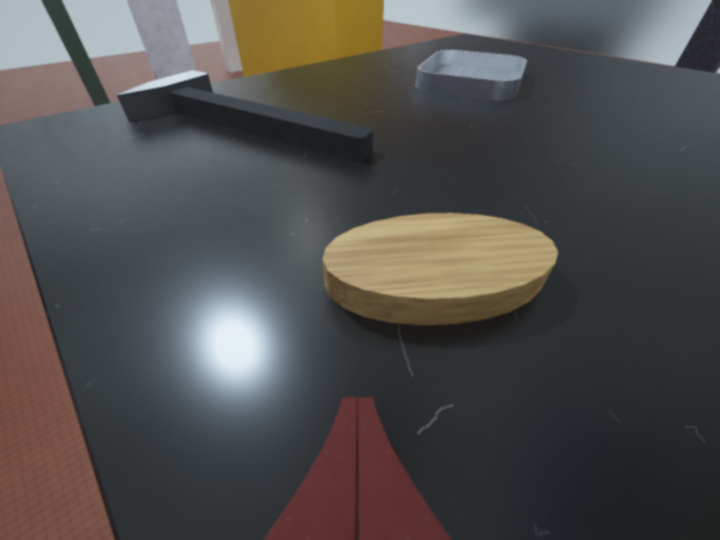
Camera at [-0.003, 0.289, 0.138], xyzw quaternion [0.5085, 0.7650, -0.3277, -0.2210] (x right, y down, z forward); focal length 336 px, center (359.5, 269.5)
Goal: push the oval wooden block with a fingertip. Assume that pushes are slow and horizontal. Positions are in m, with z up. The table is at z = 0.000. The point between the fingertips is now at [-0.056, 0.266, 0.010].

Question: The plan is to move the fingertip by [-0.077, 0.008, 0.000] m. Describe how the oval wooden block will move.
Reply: It slides along with almost no turn.

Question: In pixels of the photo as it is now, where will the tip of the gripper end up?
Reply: [427, 281]

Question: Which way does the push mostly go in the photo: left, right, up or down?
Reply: up

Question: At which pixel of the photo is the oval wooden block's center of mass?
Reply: [438, 263]

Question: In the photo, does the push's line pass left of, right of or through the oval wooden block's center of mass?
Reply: Through it

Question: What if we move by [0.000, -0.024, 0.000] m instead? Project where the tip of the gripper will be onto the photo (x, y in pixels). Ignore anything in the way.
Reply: [302, 385]

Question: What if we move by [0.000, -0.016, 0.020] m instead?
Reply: [316, 367]

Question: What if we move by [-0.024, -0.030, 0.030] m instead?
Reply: [309, 291]
